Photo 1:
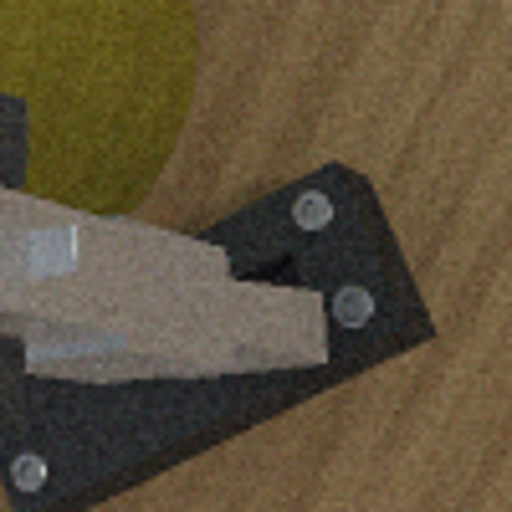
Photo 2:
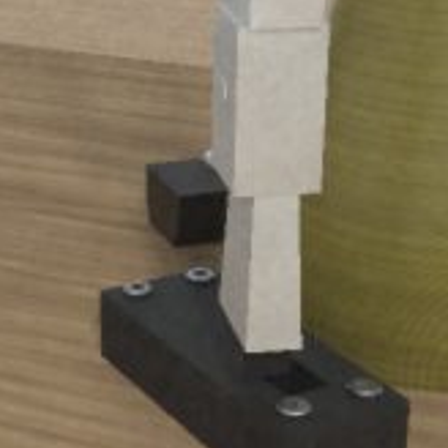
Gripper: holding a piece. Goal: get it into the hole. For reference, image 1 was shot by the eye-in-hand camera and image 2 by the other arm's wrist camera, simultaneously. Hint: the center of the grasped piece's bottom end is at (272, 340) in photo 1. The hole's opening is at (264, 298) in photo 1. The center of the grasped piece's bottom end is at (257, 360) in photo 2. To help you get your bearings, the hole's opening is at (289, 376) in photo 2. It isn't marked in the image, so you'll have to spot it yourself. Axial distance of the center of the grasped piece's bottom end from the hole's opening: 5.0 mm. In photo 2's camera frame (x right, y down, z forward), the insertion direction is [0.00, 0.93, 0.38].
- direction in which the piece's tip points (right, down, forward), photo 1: [0.31, 0.09, 0.95]
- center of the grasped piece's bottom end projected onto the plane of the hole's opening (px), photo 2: (256, 386)
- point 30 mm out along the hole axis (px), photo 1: (168, 272)
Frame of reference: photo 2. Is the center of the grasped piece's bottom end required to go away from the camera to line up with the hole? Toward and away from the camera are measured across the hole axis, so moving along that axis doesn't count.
yes
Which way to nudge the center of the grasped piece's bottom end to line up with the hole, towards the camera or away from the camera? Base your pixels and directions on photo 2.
away
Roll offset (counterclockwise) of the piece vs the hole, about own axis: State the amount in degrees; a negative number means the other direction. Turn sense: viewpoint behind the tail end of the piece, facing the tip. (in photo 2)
-20
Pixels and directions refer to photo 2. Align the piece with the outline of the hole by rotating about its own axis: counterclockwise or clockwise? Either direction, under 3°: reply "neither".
counterclockwise
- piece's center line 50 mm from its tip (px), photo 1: (93, 302)
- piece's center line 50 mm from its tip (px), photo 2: (267, 75)
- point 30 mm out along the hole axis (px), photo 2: (297, 215)
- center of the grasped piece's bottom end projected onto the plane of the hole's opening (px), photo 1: (286, 343)
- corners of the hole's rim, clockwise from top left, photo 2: (249, 368), (291, 357), (330, 385), (288, 396)
